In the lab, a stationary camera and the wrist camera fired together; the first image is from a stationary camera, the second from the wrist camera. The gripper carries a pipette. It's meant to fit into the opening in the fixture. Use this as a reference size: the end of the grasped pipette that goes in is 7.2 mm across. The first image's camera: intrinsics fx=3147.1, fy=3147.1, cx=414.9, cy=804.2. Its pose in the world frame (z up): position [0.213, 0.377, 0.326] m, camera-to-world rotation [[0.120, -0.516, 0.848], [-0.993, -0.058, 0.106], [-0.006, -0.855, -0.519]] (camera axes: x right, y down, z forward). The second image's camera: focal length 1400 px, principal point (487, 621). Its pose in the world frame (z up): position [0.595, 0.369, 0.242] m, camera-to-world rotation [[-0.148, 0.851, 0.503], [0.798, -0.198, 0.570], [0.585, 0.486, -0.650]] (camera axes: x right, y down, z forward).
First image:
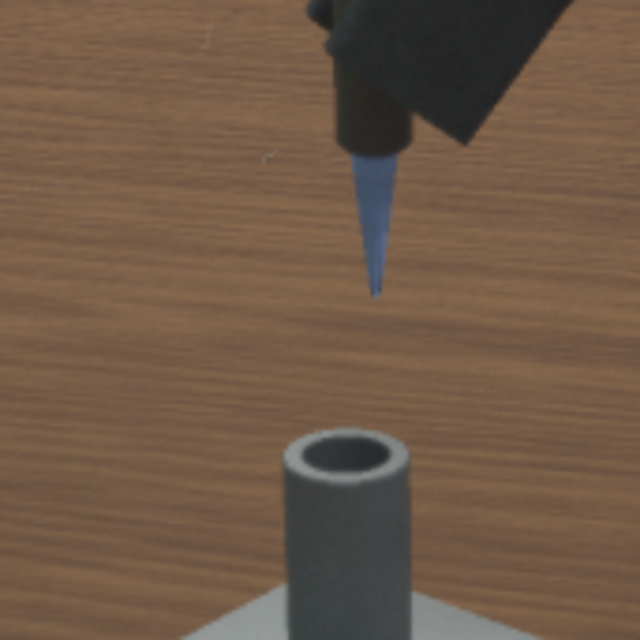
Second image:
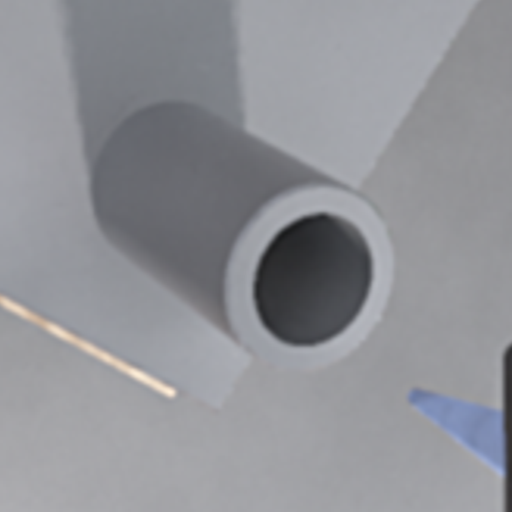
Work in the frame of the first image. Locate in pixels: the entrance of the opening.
(346, 454)

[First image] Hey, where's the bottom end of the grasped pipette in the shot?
(375, 294)

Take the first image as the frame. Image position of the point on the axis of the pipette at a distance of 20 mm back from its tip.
(374, 169)

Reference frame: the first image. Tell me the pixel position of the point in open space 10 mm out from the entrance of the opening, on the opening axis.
(345, 392)

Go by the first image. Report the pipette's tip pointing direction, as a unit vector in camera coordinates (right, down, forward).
[0.00, 0.79, 0.62]

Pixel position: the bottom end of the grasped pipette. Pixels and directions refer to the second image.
(414, 396)

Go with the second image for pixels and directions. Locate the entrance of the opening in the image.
(314, 281)

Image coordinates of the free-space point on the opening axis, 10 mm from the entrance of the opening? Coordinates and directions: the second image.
(368, 316)

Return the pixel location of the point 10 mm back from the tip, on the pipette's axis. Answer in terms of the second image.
(482, 430)

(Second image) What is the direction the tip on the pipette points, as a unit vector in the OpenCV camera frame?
[-0.58, -0.39, 0.72]

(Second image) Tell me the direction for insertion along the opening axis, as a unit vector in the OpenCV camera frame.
[-0.58, -0.49, 0.65]

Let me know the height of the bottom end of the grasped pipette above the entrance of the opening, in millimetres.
25.1

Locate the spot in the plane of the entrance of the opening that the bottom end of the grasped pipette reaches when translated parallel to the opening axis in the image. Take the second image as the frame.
(272, 298)

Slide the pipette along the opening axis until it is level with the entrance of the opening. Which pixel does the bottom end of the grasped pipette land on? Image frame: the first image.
(377, 451)

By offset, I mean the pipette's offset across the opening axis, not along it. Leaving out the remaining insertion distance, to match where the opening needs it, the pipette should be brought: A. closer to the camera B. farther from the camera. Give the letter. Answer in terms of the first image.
A

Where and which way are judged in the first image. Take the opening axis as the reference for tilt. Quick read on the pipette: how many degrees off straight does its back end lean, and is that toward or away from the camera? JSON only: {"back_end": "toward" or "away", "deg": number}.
{"back_end": "toward", "deg": 6.9}

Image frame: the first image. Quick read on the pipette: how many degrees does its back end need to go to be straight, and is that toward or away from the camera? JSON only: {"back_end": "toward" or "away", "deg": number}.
{"back_end": "away", "deg": 6.9}
